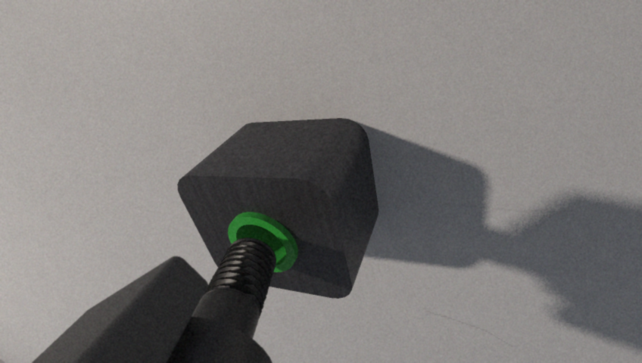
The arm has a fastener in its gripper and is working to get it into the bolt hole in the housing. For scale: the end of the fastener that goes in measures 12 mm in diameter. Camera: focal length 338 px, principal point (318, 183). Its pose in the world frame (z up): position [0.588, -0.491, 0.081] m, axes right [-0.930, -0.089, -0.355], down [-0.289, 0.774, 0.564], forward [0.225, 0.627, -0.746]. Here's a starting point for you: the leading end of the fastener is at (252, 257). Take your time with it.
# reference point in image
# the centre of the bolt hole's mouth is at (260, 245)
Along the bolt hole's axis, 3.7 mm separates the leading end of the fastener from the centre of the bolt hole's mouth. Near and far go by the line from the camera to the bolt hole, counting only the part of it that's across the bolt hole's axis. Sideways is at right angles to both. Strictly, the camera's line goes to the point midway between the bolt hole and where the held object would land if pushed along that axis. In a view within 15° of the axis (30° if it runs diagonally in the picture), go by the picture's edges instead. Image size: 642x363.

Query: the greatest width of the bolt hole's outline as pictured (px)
56 px
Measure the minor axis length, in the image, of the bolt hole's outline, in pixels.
32 px
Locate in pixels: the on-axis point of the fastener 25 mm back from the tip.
(212, 352)
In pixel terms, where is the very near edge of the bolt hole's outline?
(270, 231)
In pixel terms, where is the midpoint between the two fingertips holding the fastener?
(210, 358)
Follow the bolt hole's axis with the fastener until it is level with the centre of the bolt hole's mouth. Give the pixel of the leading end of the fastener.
(259, 246)
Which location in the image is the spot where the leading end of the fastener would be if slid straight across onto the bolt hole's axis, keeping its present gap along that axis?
(253, 256)
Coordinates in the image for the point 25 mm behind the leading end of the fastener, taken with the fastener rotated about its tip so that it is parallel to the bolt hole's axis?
(181, 359)
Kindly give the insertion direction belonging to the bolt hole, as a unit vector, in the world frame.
[0.00, 0.00, -1.00]
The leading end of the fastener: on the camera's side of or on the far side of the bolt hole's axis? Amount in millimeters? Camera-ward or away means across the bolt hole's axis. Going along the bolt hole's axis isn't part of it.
0 mm
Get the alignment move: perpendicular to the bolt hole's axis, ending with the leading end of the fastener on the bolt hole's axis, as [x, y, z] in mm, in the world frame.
[-0.2, -0.2, 0.0]
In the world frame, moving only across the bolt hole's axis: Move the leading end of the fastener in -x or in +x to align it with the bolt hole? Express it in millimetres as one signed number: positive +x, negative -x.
0
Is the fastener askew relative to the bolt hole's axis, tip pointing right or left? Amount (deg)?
Left, 8.1 degrees
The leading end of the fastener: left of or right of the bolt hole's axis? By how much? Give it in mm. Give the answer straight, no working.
0 mm
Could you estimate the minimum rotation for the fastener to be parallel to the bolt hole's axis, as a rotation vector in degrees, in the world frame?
[-12, 14, 0]
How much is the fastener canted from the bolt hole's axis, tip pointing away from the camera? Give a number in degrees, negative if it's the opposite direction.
16.9
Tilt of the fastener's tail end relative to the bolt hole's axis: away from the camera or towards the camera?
Towards
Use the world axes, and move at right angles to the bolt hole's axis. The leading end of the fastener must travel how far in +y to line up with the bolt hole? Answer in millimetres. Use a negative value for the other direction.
0
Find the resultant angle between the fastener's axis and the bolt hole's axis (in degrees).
18.7 degrees
